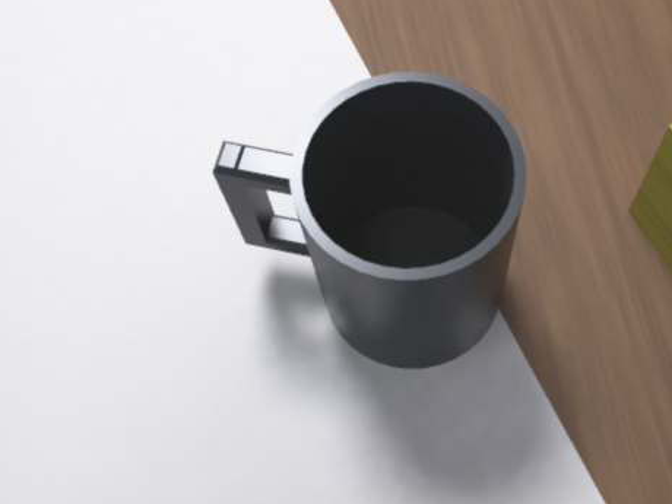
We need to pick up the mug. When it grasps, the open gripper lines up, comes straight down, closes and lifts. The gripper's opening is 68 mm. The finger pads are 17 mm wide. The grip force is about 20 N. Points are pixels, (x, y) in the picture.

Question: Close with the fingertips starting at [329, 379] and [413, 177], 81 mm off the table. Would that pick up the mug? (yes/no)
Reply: yes
